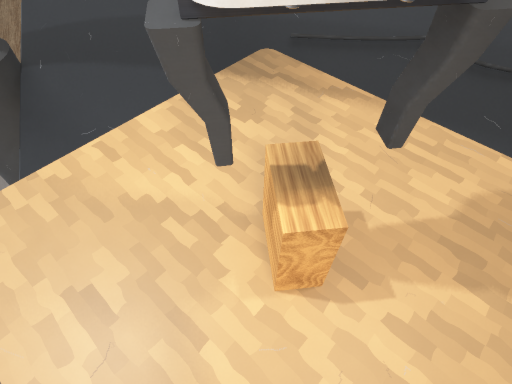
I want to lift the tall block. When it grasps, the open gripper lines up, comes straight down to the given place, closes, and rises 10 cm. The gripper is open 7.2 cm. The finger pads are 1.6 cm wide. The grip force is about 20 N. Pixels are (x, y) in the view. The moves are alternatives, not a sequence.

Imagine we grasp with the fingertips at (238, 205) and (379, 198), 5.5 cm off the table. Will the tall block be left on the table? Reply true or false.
false

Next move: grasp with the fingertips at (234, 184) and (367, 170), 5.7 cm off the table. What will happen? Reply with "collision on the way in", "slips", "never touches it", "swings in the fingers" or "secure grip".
secure grip

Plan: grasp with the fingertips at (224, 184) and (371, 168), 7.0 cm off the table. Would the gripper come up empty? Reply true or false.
true

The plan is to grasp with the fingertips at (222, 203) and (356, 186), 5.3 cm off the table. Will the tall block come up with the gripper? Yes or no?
Yes

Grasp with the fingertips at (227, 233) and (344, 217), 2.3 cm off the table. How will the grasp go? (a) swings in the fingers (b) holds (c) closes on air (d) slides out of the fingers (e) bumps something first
b

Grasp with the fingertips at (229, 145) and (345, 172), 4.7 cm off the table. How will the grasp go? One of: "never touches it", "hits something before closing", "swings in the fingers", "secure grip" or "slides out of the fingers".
slides out of the fingers
